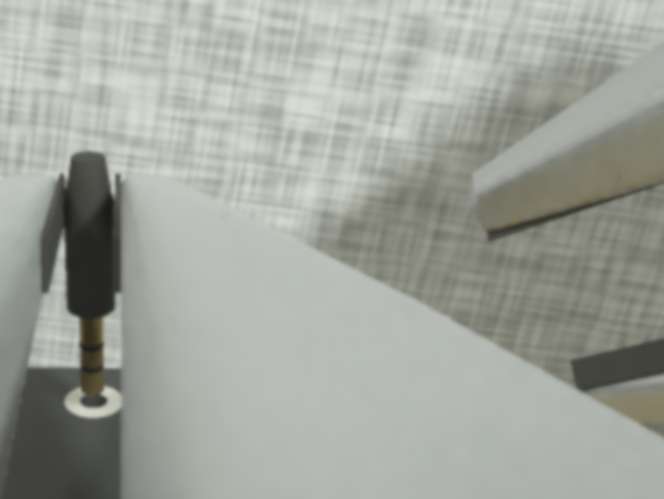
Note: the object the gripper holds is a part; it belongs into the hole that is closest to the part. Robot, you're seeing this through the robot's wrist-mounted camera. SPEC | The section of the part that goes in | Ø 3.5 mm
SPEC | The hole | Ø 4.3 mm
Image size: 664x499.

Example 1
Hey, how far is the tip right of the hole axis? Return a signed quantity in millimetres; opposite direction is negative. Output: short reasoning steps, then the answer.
Tip at (92, 391), hole at (93, 401)
Gap along the axis ≈ 3.1 mm
Pushed straight in, it lands at (92, 410)
Its miss has a component of 1.1 px left
Scale that way ≈ 6.75 px/mm
Offset = 1.1 / 6.75 = 0.2 mm
So: -0.2
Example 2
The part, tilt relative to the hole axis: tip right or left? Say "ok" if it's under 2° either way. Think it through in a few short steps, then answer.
Tip at (92, 391)
30 mm back along its center line: (88, 199)
If it were straight, that would be at (90, 193)
The difference has a component of 1.6 px left
At about 7.49 px/mm, that's 1.6 / 7.49 = 0.2 mm
Its back end leans asin(0.2 / 30) = 0° that way
So: ok
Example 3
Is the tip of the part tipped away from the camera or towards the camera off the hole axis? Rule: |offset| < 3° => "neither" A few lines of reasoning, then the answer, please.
If it were straight, the part would be seen about 59° from end-on
It's seen about 55° from end-on
Its back end leans 59 - 55 = 4° towards the camera, so its tip points away from the camera
So: away
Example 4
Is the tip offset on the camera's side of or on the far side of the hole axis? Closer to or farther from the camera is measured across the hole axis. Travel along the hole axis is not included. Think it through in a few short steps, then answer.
Tip at (92, 391), hole at (93, 401)
Gap along the axis ≈ 3.1 mm
Pushed straight in, it lands at (92, 410)
Its miss has a component of 9.3 px towards the camera
Scale that way ≈ 3.74 px/mm
Offset = 9.3 / 3.74 = 2.5 mm
So: camera's side
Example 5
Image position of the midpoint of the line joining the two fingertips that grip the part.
(90, 195)
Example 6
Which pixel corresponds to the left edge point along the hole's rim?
(79, 401)
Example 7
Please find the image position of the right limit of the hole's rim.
(108, 400)
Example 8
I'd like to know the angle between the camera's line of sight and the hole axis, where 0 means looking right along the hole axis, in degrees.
58
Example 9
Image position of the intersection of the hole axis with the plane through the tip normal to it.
(93, 382)
